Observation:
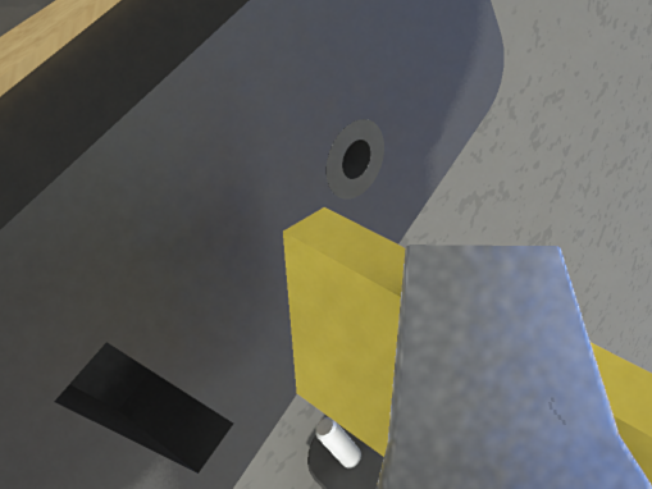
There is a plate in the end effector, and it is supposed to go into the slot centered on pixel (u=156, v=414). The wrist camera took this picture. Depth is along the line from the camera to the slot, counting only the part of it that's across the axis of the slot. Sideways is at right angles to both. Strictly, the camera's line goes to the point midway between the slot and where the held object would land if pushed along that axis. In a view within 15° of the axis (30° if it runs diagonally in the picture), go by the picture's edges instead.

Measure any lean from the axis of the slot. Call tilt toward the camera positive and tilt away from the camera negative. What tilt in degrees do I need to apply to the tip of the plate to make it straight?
-3°

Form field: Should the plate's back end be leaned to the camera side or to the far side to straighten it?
The back end should be leaned 3° to the camera side.

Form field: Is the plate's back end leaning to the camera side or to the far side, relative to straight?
The back end leans 3° to the far side.

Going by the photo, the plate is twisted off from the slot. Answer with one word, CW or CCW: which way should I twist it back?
CCW

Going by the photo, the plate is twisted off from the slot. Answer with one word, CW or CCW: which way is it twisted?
CW

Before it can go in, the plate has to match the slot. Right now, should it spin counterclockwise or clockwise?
counterclockwise

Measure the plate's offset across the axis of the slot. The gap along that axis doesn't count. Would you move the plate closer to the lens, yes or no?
Yes

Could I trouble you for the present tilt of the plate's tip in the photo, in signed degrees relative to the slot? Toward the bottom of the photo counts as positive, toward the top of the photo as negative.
-3°

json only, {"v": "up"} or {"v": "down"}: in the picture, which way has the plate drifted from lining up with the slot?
{"v": "up"}

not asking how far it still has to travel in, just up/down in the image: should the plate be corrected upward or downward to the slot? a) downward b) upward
a

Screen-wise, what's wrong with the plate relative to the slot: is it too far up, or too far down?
It's too far up on the screen.
